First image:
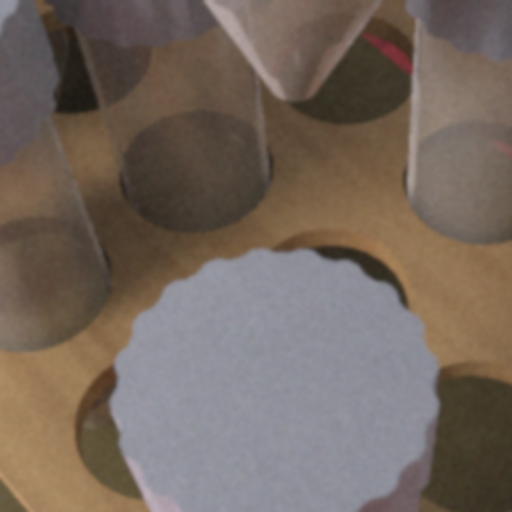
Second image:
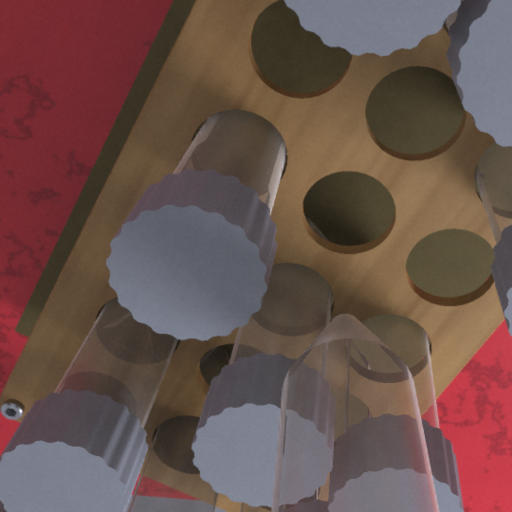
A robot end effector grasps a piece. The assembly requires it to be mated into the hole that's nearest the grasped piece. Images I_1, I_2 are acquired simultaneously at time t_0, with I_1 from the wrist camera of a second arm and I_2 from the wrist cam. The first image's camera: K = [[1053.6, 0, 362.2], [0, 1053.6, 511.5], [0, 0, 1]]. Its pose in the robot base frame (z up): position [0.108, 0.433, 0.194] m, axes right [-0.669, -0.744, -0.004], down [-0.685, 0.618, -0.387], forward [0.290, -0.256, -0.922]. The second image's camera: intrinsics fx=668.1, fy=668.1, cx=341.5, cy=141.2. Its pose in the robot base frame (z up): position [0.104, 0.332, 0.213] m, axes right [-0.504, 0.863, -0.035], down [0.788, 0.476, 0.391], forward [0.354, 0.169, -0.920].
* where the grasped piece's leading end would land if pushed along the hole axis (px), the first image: (311, 292)
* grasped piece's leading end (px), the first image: (293, 80)
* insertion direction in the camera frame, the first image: [0.00, 0.39, 0.92]
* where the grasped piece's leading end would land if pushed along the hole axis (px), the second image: (349, 222)
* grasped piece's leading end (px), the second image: (344, 325)
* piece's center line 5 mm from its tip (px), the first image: (293, 50)
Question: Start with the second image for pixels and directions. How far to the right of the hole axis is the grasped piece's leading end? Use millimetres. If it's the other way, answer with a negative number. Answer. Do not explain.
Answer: 0.5
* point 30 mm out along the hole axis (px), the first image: (321, 162)
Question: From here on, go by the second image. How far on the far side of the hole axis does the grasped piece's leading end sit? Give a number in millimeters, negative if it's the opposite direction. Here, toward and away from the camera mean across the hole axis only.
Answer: 2.7
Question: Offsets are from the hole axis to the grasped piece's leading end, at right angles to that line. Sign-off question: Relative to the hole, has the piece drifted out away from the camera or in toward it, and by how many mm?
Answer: Out away from the camera, 2.7 mm
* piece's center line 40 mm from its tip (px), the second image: (352, 475)
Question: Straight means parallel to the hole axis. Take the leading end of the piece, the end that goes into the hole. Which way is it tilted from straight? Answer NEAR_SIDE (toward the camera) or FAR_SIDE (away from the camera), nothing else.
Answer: FAR_SIDE
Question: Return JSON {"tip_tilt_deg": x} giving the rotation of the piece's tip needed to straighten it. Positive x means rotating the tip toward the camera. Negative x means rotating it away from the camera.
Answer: {"tip_tilt_deg": 4.7}
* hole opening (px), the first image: (328, 295)
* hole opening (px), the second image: (348, 213)
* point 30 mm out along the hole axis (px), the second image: (345, 278)
